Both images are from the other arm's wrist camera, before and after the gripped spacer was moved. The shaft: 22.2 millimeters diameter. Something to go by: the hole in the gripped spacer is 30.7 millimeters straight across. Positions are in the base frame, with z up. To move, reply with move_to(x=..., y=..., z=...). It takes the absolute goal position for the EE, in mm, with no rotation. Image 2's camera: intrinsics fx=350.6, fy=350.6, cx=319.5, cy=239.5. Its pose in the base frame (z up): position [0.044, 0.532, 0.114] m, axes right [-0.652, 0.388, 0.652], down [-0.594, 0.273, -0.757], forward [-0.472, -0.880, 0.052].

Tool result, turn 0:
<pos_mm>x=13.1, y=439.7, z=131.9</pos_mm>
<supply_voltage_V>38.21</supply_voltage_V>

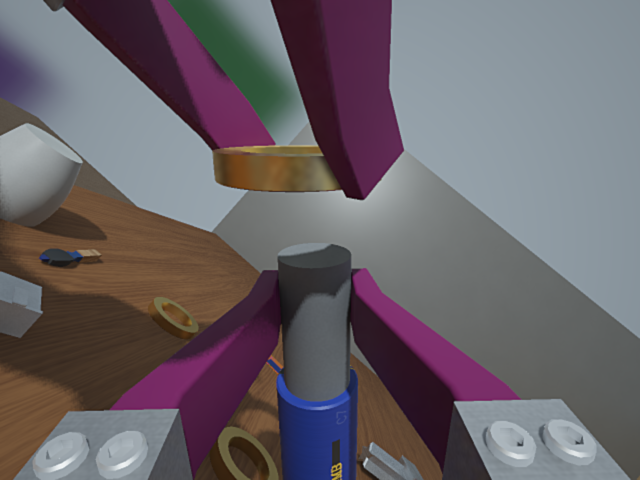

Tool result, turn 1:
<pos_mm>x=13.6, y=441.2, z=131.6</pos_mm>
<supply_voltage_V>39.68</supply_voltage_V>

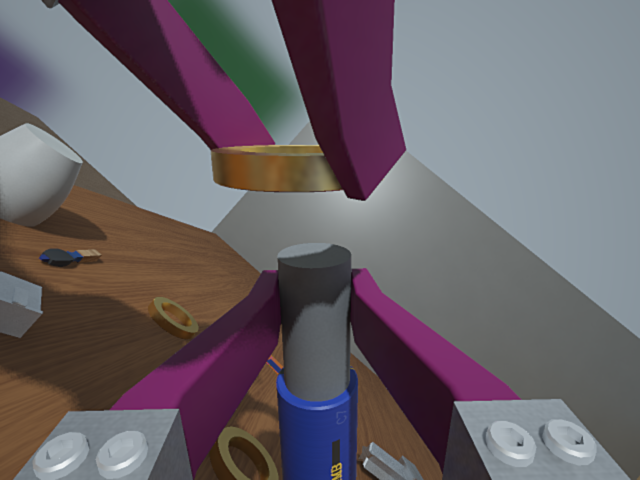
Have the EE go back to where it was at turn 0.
move_to(x=13.1, y=439.7, z=131.9)
